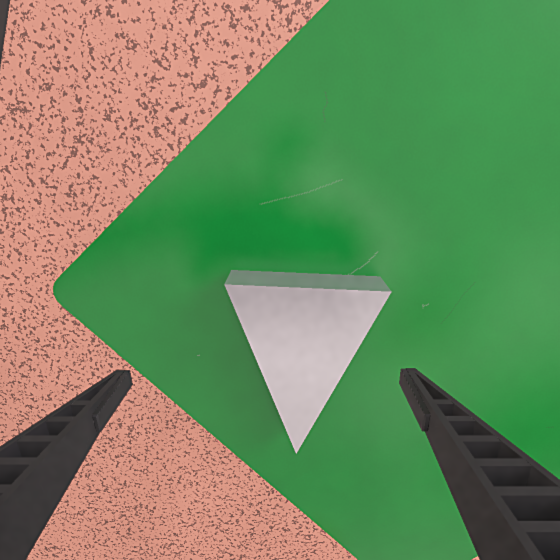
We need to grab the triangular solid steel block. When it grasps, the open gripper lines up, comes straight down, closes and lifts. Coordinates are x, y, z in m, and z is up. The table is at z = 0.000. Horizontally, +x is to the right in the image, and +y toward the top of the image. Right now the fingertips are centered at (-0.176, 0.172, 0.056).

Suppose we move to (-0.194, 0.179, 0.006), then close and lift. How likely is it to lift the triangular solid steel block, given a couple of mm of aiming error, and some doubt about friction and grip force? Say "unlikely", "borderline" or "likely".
unlikely

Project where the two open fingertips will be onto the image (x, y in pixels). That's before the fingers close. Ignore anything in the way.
(136, 306) and (335, 304)

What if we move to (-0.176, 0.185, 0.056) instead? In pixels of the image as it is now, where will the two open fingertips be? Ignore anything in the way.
(126, 348) and (403, 346)

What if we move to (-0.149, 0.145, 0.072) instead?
(198, 467) and (480, 468)

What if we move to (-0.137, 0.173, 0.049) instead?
(235, 365) and (494, 363)

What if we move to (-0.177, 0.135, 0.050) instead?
(147, 442) and (382, 442)

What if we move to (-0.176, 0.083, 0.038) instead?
(171, 502) and (368, 503)

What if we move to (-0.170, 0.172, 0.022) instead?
(174, 333) and (389, 331)

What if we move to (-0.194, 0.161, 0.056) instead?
(89, 399) and (347, 399)

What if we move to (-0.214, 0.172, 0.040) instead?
(58, 353) and (295, 351)
